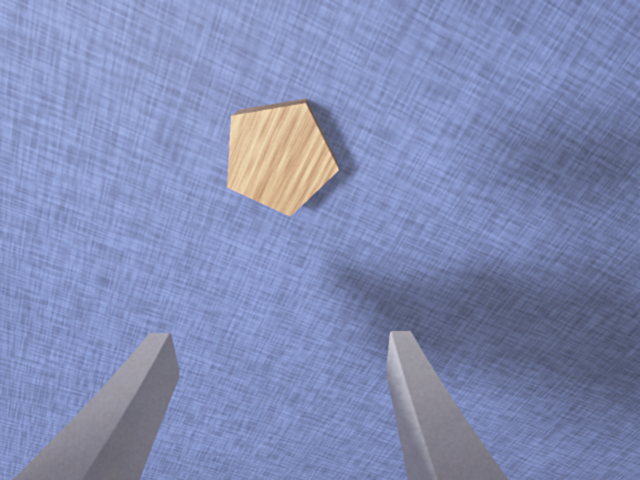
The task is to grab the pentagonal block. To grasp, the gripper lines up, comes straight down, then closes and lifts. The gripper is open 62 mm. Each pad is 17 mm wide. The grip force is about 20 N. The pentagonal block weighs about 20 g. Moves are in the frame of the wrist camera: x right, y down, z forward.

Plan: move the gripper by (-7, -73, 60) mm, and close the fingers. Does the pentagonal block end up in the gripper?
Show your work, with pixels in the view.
Open fingertips: (211, 151) and (349, 150)
Their height above the table: 11 mm
Way in: clear.
The fingers overlap it by 9 mm from their tips.
Width at the pads: 48 mm
Once gripped, the pads press on it about 5° from head-on.
Weight: about 20 g
Center of mass: (280, 155), 2 mm horizontally from the middle of where it's gripped
The pads can hold that.
Answer: Yes.

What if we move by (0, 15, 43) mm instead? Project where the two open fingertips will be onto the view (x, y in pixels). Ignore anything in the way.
(216, 360) and (369, 358)

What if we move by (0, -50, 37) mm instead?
(211, 195) and (371, 195)

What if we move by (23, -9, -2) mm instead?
(253, 323) and (469, 322)

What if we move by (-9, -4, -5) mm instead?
(136, 346) and (358, 344)

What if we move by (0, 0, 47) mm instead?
(218, 320) and (368, 319)

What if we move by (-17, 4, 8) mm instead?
(130, 359) and (329, 357)
